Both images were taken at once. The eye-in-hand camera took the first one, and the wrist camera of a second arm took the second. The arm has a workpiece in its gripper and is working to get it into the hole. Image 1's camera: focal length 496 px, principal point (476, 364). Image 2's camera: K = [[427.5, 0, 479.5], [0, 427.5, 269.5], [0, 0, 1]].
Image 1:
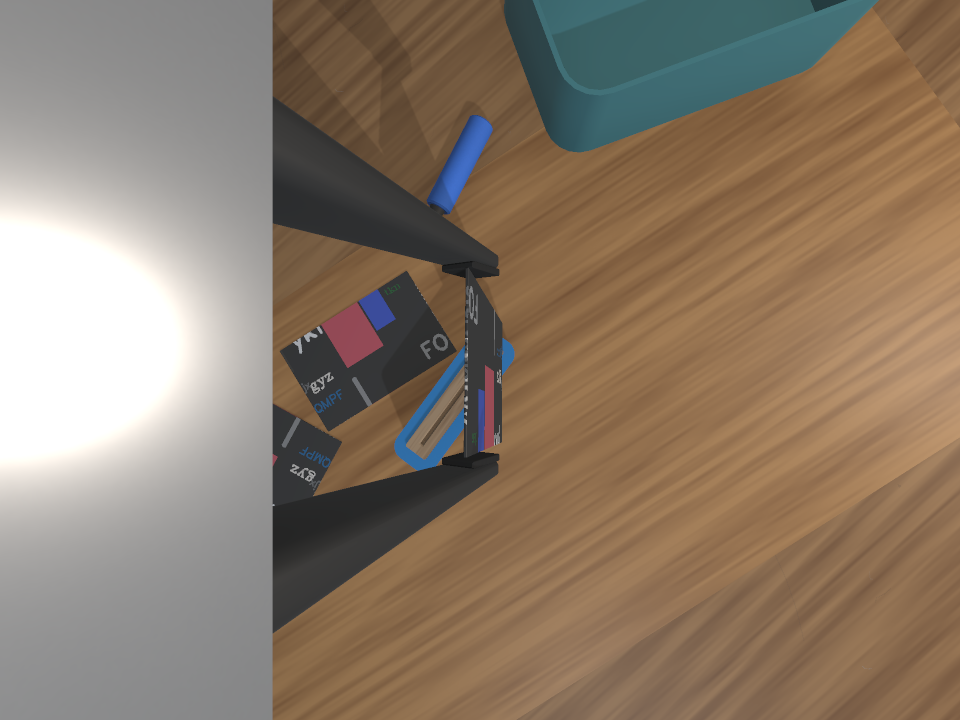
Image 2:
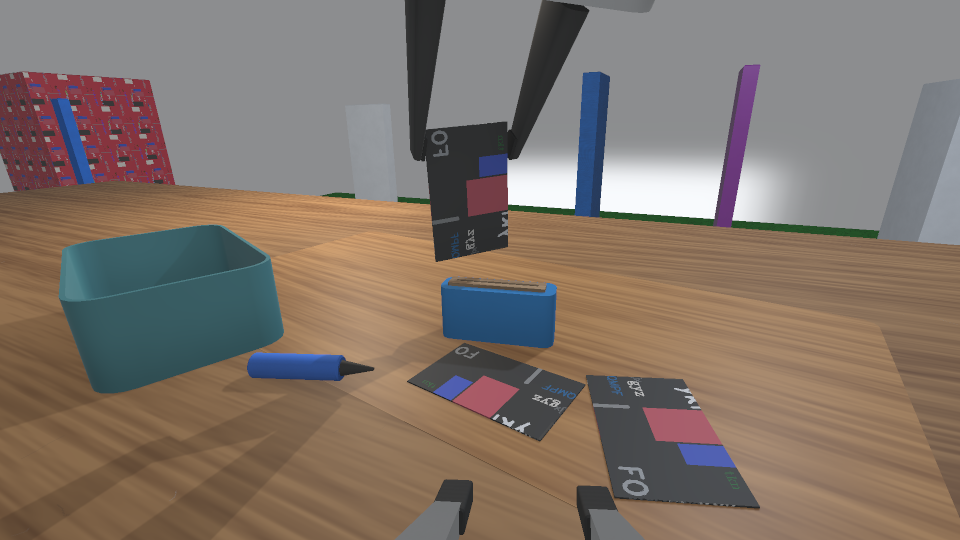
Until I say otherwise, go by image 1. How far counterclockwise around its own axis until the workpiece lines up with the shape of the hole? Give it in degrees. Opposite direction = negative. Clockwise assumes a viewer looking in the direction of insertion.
-36.2
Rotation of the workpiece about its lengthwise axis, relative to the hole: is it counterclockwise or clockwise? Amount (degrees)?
Counterclockwise, 36.2 degrees
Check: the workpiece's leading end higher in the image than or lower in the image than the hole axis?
Higher
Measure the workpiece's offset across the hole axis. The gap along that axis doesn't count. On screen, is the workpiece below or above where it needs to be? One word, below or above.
above
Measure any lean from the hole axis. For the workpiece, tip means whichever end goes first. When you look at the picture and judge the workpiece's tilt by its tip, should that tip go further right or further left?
The tip should go further left.
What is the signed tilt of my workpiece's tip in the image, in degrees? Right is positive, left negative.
7.0°
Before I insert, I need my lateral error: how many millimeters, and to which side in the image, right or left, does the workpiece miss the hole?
22.4 mm, right
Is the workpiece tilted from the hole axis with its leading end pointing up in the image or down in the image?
Down
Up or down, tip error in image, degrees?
Down 4.1°
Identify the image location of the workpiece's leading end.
(501, 381)
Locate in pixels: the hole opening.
(454, 398)
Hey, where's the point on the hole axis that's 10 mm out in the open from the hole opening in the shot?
(452, 399)
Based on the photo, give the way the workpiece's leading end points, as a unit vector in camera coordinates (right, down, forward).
[0.16, 0.10, 0.98]
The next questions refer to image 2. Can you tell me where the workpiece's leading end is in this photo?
(472, 254)
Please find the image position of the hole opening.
(496, 282)
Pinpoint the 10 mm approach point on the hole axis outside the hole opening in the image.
(496, 268)
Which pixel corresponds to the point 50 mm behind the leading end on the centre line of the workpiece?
(469, 183)
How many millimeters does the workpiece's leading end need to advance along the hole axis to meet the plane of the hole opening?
14.6 mm
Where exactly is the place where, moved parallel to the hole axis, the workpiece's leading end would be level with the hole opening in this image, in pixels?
(473, 274)
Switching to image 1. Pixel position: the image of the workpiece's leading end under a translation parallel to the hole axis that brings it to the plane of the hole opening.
(500, 381)
